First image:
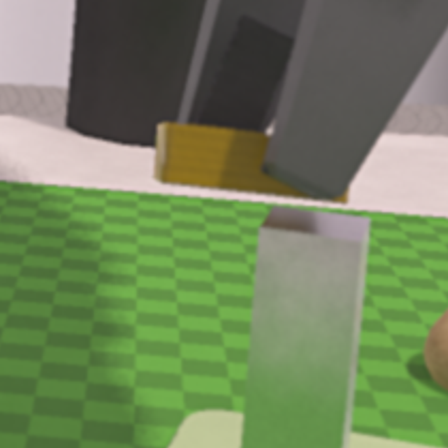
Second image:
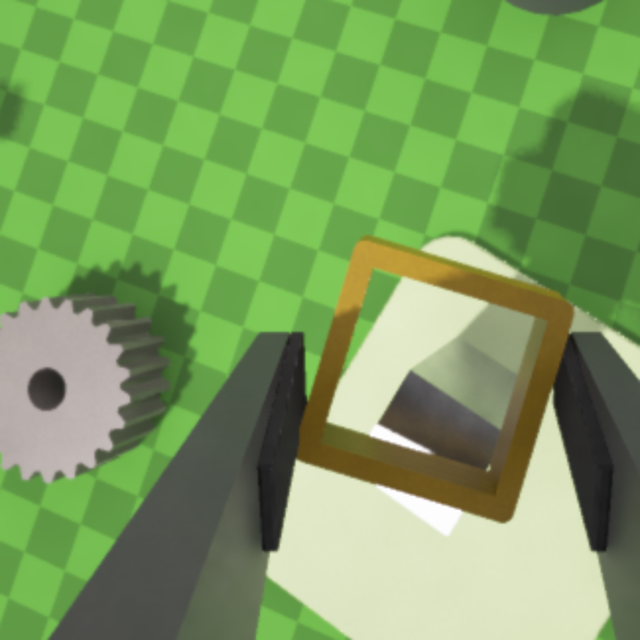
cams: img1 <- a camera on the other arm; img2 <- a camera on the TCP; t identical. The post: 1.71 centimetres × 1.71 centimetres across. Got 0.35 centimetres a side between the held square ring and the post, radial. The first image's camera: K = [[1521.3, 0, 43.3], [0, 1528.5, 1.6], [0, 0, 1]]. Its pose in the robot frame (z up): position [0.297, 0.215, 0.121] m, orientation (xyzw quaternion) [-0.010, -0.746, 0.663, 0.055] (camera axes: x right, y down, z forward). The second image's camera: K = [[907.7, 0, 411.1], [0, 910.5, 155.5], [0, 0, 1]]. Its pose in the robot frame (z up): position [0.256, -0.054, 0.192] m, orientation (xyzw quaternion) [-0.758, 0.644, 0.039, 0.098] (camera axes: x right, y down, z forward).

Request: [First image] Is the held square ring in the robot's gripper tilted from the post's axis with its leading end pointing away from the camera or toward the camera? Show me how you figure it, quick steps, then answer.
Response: If it were straight, the held square ring would be seen about 77° from end-on
It's seen about 89° from end-on
Its back end leans 89 - 77 = 12° away from the camera, so its leading end points toward the camera
So: Toward
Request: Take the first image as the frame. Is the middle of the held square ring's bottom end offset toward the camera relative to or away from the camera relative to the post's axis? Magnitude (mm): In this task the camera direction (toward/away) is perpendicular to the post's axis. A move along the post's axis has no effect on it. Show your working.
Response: The first image: leading end at [245, 191], post at [316, 222]
The second image: leading end at [432, 365], post at [428, 451]
Let g be the gap along the axis, d the offset away from the first image's camera, and s the offset to the right in the first image
s ≈ -12.5 mm
In the first image it looks 3.8 mm out along the axis: 0.97 g + 0.24 d + 0.01 s = 3.8
In the second image it looks -6.9 mm across the axis (right is positive): 0.97 d + 0.22 s = -6.9
Solving: g = 5.1 mm, d = -4.3 mm
So: 4.3 mm toward
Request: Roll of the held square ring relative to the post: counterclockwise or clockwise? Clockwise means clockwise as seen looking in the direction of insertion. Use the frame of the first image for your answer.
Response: Counterclockwise
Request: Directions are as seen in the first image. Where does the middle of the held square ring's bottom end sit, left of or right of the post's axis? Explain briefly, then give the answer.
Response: Leading end at [245, 191], post at [316, 222]
Gap along the axis ≈ 5.0 mm
Pushed straight on, it lands at [242, 220]
Its miss has a component of 73.7 px left
Scale that way ≈ 5.9 px/mm
Offset = 73.7 / 5.9 = 12.5 mm
So: Left
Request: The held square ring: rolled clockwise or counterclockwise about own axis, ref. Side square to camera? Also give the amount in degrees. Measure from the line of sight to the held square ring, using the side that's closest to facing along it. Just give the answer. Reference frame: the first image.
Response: 6° counterclockwise
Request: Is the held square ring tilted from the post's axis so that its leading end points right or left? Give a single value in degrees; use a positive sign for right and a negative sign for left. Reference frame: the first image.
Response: 0
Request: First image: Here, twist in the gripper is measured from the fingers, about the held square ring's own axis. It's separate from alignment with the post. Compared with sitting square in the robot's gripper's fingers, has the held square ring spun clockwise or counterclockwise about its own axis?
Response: Clockwise
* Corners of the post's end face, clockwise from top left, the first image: [274, 205], [370, 218], [362, 241], [259, 227]
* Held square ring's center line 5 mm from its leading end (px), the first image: [247, 162]
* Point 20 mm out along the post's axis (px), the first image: [326, 108]
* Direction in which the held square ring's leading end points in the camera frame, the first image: [-0.11, 0.99, -0.09]
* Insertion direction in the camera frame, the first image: [-0.07, 0.99, 0.11]
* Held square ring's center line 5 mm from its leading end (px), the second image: [433, 373]
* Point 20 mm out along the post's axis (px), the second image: [401, 486]
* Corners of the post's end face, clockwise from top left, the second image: [409, 369], [508, 435], [447, 535], [350, 467]
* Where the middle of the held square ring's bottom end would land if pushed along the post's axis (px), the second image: [437, 360]
